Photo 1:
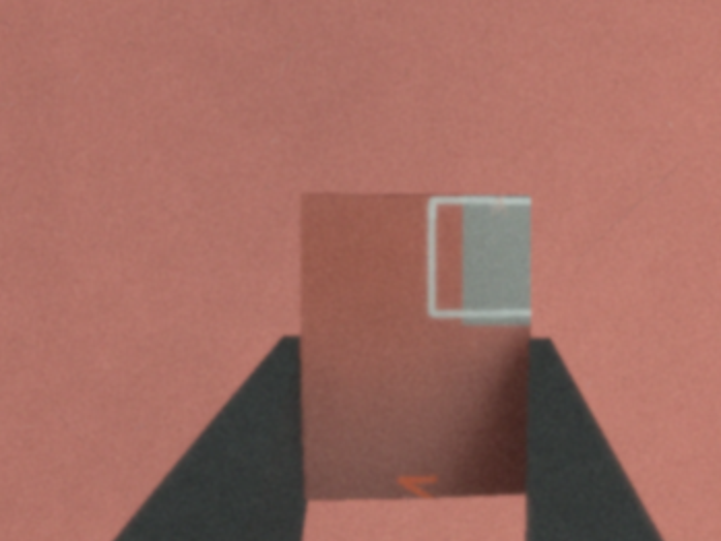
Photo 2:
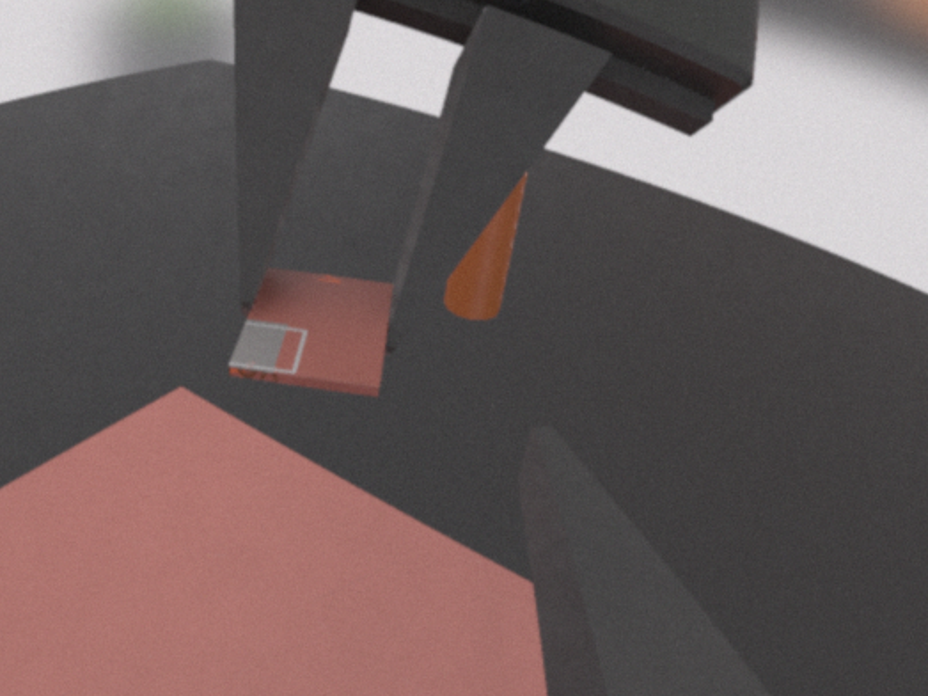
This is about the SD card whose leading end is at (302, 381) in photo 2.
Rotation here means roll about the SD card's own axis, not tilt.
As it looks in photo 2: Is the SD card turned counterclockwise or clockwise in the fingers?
Counterclockwise
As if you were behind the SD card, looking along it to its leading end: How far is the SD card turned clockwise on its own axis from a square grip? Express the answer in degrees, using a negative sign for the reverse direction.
12
